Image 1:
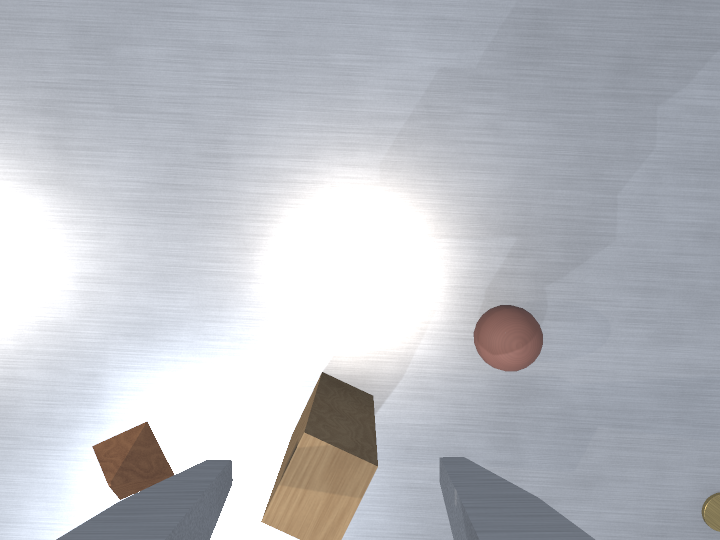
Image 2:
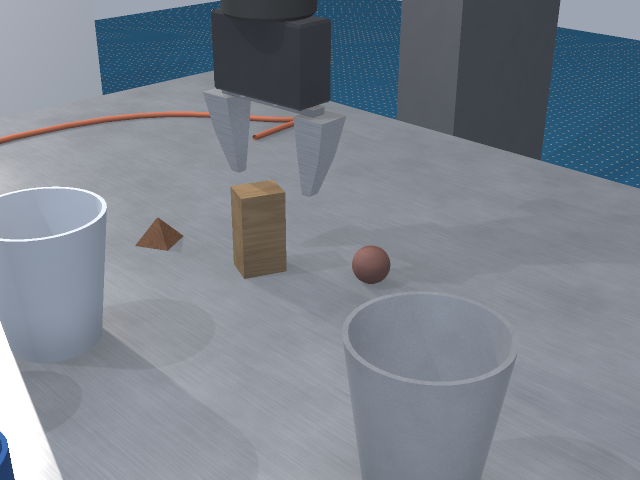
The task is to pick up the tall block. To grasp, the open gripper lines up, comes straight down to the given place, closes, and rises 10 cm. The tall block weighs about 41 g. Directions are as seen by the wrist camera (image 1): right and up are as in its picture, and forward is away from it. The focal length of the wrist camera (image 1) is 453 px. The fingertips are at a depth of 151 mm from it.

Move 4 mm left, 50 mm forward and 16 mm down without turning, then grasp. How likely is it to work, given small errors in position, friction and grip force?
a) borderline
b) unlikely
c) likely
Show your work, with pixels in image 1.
Open fingertips: (255, 456) and (410, 454)
Their height above the table: 24 mm
Way in: clear.
The fingers overlap it by 44 mm from their tips.
Width at the pads: 35 mm
Once gripped, the pads press on it about 10° from head-on.
Weight: about 41 g
Center of mass: (327, 447), 10 mm horizontally from the middle of where it's gripped
The pads can hold that.
Answer: c

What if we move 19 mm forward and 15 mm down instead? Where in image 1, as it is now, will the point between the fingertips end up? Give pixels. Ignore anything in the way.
(338, 487)

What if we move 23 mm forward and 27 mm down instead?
(338, 515)

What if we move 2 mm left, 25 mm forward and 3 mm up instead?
(333, 432)
